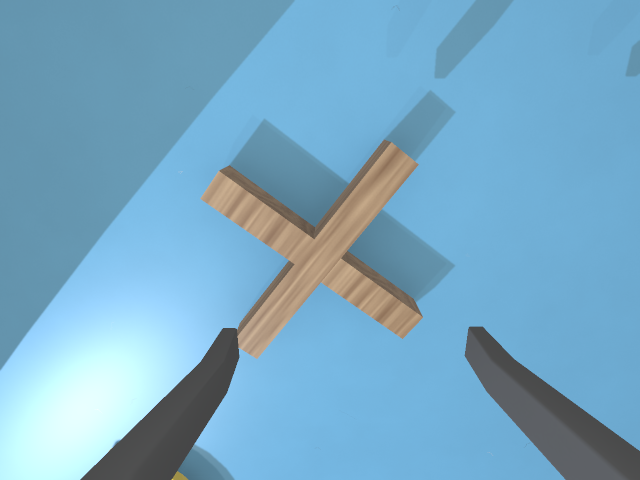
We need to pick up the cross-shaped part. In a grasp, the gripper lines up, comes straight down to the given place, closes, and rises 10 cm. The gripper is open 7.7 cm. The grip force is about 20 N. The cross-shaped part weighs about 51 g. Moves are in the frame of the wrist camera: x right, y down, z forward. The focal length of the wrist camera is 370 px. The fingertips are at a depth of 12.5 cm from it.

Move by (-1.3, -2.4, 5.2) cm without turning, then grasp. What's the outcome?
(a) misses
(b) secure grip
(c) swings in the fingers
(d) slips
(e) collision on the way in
a

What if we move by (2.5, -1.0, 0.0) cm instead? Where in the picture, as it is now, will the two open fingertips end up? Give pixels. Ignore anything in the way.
(312, 313) and (540, 311)

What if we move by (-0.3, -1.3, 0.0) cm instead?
(228, 306) and (456, 304)

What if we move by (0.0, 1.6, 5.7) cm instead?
(263, 343) and (420, 342)
